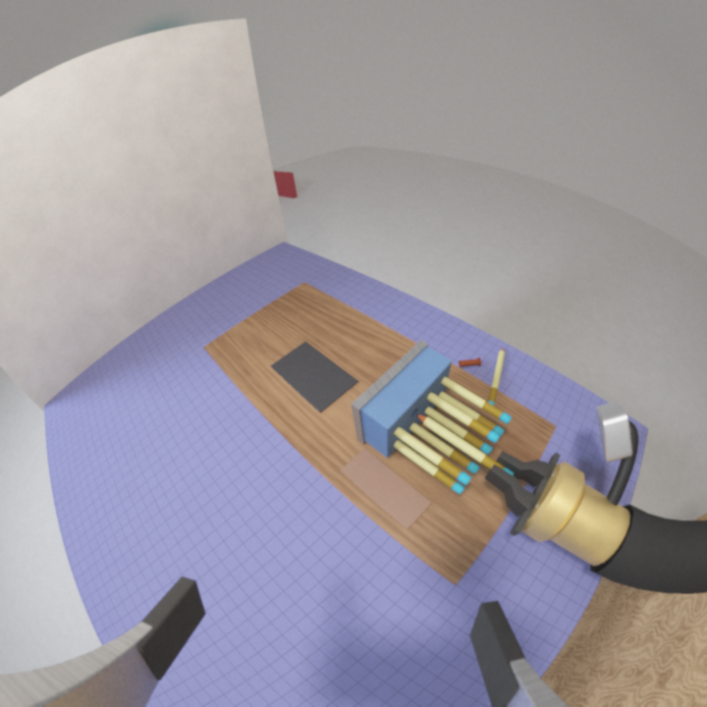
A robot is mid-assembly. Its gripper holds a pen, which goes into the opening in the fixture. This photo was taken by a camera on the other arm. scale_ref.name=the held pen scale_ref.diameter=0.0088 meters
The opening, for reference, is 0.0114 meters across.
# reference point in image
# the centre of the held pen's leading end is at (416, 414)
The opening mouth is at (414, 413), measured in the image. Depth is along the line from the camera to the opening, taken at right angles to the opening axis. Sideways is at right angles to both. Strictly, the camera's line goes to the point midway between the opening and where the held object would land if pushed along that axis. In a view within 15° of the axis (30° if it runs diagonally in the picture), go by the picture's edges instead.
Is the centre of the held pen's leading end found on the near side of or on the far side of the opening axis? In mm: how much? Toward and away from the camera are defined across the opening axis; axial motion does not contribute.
Can't tell exactly from this view: somewhere between 3 mm to the near side and 12 mm to the far side. I'd look again from closer, or from another side.
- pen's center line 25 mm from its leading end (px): (437, 428)
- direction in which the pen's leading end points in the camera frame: [-0.72, -0.46, 0.52]
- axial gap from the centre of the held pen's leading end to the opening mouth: 2 mm
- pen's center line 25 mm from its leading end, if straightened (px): (437, 428)
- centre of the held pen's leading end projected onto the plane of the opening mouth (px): (414, 412)
